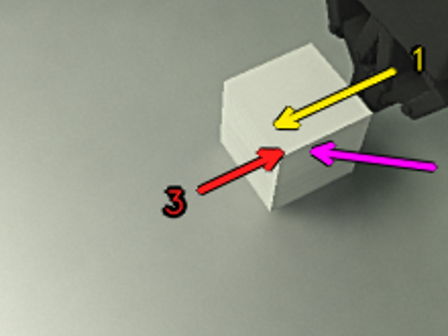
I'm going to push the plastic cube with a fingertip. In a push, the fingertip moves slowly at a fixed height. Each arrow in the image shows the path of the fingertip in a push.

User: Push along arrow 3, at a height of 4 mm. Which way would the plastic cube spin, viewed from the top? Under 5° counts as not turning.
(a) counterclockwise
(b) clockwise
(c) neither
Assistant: c
